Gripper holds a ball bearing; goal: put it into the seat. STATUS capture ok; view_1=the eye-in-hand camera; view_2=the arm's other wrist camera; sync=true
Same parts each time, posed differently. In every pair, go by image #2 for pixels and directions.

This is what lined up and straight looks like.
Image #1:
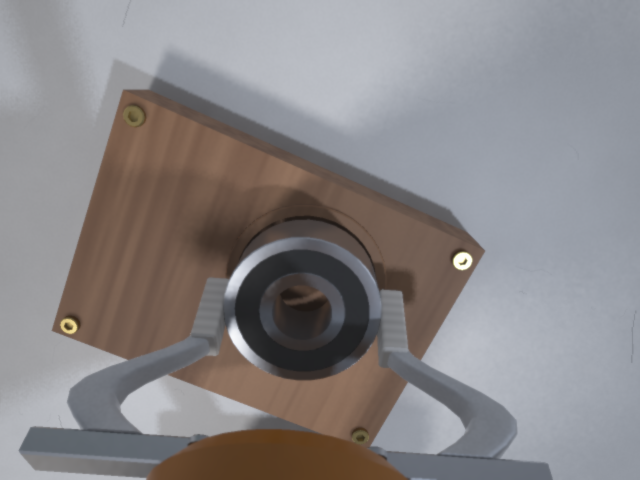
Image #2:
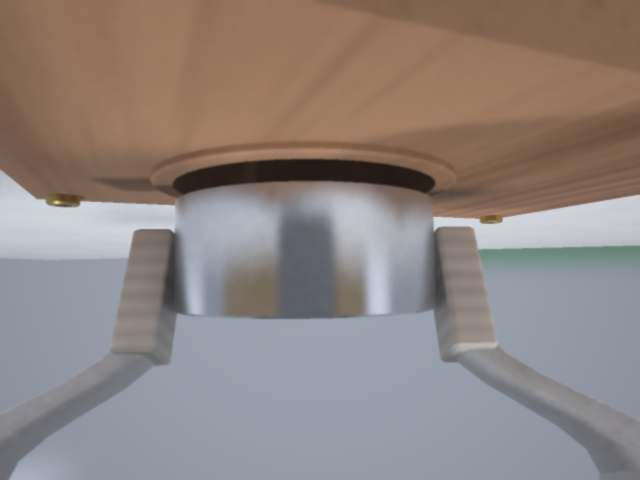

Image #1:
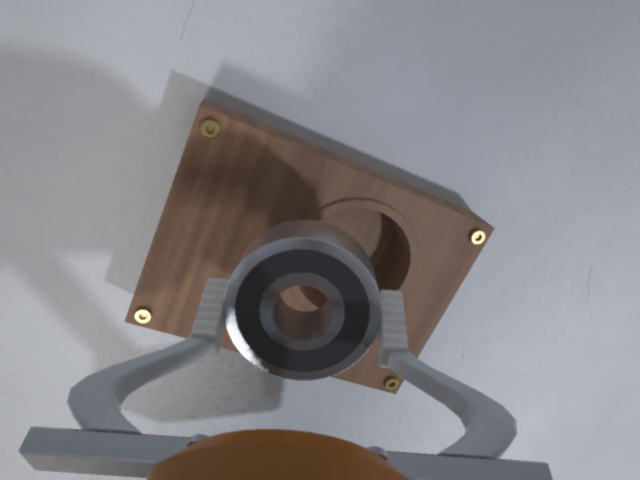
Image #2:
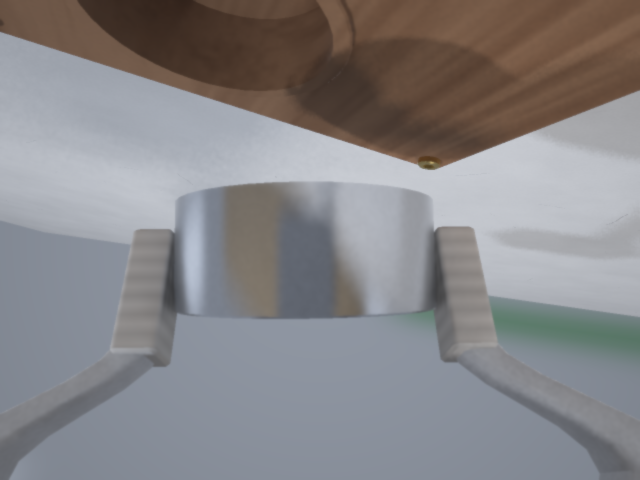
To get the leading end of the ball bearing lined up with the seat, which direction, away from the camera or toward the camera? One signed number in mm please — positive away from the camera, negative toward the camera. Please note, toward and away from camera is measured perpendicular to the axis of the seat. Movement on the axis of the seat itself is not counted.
-1.2
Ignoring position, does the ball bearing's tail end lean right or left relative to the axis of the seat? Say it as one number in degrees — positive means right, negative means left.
11
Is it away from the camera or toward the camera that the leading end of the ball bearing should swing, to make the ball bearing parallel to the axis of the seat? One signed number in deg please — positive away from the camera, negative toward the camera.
3
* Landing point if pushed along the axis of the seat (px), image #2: (330, 64)
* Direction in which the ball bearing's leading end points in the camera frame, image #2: [-0.01, -1.00, 0.08]
